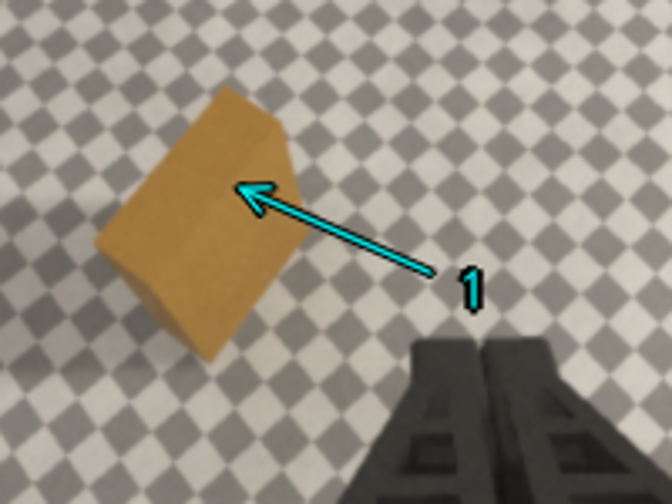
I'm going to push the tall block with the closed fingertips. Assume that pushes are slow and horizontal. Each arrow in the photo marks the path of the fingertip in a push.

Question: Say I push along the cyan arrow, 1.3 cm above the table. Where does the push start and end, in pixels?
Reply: From (430, 272) to (241, 188)

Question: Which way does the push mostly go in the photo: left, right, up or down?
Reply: left

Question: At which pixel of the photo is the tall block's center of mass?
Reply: (217, 236)

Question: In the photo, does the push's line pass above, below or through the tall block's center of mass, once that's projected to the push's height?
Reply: Above it

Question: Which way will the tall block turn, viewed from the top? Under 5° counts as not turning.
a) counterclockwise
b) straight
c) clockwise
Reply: a
